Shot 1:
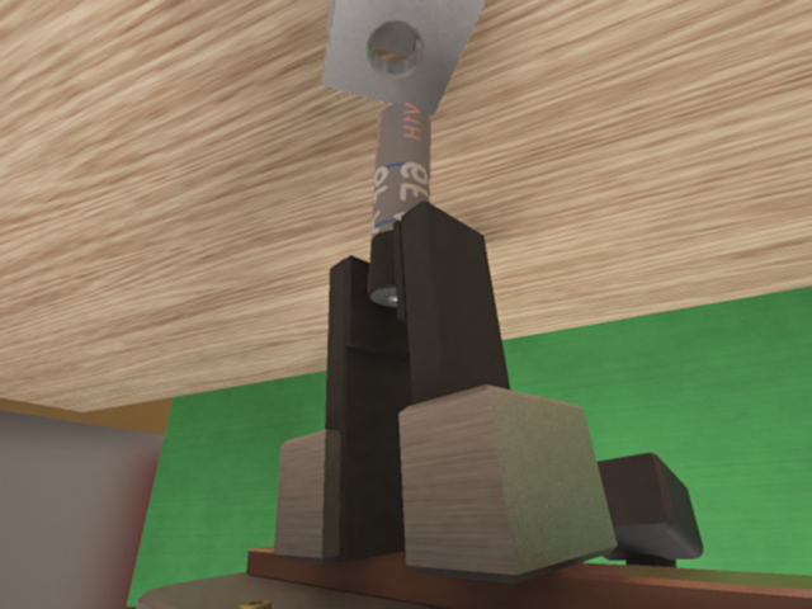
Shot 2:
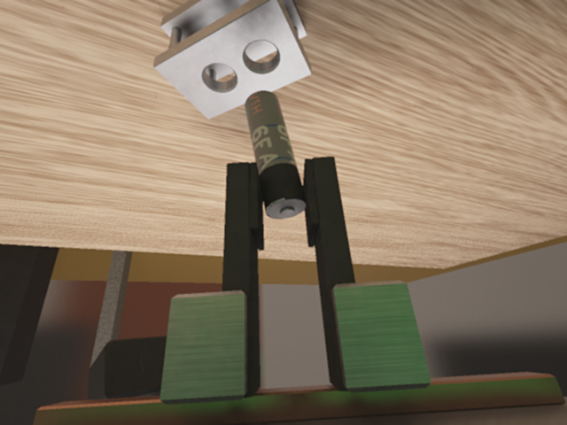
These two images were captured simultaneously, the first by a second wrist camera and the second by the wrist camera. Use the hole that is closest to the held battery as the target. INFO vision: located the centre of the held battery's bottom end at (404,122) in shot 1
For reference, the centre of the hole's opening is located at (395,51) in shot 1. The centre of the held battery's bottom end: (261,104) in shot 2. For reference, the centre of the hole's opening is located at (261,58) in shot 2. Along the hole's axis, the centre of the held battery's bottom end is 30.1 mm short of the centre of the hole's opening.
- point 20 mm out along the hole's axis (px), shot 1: (397,95)
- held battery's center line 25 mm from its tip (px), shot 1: (401,203)
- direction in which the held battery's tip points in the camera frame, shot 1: [0.02, -0.95, 0.32]
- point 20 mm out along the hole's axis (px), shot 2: (262,89)
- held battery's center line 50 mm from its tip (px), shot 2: (286,209)
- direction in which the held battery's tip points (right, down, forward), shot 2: [-0.20, -0.87, 0.45]
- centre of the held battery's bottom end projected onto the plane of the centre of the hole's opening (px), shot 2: (260,54)
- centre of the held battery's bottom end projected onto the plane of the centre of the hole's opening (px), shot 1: (400,53)
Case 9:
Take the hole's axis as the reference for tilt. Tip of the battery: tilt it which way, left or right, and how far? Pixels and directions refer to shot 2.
8° to the right
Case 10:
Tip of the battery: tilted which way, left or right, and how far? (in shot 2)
8° to the left
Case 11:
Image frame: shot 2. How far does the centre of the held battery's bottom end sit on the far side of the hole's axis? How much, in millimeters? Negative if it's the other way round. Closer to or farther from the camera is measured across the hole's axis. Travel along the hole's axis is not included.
-2
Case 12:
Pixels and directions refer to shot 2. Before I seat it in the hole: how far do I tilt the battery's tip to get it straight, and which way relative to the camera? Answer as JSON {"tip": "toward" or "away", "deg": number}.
{"tip": "toward", "deg": 3}
